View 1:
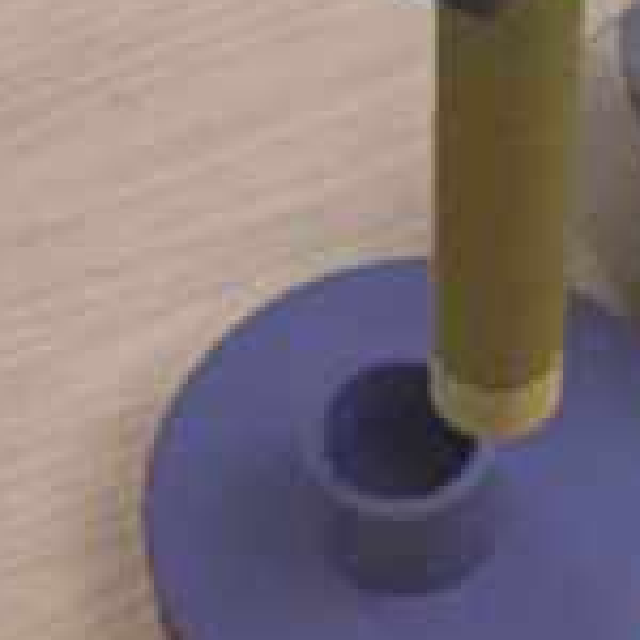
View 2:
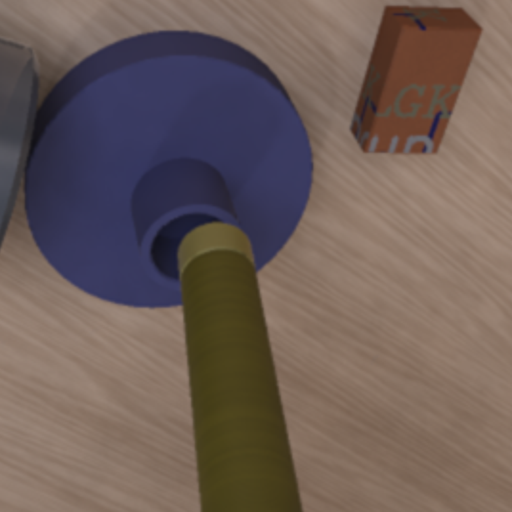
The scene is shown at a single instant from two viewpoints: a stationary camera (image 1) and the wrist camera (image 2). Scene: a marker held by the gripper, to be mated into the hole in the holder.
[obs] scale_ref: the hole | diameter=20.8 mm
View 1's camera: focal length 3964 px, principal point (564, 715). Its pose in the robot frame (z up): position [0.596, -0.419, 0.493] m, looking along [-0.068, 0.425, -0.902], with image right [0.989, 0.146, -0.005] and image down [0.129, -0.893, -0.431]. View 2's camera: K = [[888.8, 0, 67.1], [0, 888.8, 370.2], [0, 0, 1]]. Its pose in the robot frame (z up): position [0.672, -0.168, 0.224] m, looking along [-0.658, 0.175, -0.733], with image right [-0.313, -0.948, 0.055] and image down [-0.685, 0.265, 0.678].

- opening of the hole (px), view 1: (399, 428)
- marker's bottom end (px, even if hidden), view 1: (495, 389)
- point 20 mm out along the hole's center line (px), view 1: (393, 350)
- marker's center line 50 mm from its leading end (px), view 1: (504, 139)
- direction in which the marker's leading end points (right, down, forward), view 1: [-0.04, 0.50, 0.86]
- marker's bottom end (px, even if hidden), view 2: (214, 251)
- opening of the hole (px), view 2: (192, 249)
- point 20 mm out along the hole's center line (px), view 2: (205, 297)
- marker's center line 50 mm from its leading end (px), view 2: (236, 407)
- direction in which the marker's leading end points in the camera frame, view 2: [0.04, -0.68, 0.73]
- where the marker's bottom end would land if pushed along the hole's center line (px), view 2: (198, 199)
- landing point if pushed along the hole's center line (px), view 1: (498, 473)
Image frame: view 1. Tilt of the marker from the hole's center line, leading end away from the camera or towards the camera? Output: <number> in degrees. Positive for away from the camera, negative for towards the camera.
-5
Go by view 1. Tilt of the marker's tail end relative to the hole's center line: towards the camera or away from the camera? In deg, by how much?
away, 5 deg
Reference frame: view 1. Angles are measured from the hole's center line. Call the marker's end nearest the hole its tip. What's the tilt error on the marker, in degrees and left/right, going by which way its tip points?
3° left
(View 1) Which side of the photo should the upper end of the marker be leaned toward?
The left.
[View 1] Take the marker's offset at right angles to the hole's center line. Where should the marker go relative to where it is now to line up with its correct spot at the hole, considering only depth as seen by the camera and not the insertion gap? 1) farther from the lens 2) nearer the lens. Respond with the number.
1
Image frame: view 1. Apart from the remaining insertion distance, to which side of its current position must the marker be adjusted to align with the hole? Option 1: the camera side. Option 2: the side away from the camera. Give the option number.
2
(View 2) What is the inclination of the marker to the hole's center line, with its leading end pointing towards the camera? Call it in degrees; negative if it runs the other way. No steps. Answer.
-2
